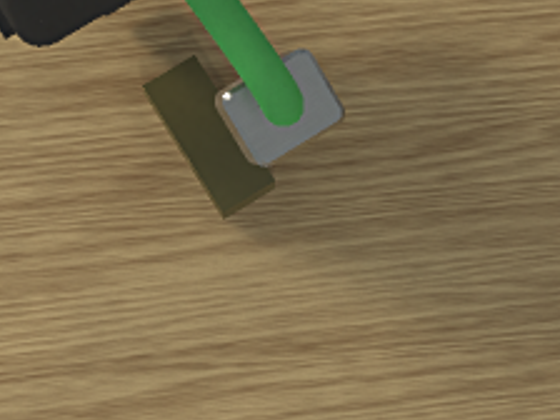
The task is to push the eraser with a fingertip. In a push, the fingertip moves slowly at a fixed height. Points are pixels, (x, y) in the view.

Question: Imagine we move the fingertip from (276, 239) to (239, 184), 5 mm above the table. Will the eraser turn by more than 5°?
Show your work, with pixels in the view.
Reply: In the view, it goes mostly up.
The center of mass is at (209, 137).
The push's line passes through the center of mass.
Pushing up, through the center of mass, slides it with almost no turn.
Answer: No
